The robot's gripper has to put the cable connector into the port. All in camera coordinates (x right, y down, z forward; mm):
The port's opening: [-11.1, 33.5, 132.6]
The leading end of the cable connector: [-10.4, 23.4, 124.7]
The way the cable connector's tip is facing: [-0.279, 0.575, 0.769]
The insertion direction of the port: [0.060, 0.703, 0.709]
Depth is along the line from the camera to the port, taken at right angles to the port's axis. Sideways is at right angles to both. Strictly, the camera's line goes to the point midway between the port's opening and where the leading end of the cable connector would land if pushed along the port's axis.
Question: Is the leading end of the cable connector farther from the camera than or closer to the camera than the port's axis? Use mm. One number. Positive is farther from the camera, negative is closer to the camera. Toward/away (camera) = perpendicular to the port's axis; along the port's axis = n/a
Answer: 1
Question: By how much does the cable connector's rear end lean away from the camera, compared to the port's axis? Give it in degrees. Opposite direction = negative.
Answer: -13
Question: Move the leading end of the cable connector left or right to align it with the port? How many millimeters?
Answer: left, 2 mm
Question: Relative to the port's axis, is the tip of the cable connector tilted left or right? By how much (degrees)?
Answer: left, 17 degrees
